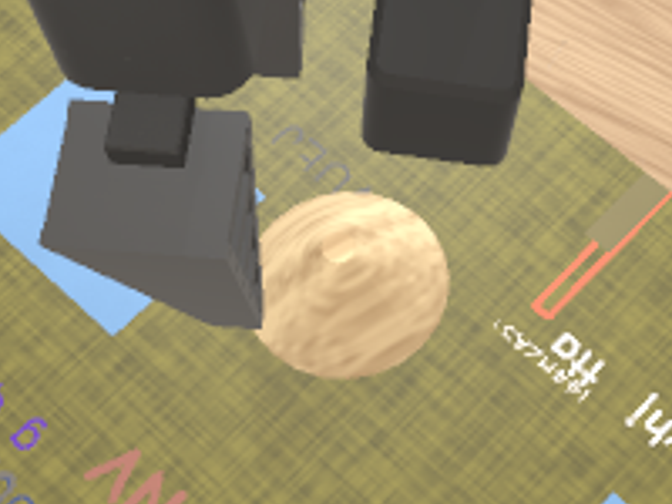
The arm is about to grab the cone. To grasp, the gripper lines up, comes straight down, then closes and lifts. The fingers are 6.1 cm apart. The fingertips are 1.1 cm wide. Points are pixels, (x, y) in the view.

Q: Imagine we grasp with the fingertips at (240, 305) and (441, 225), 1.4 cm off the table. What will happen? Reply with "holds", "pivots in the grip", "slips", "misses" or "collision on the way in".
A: slips
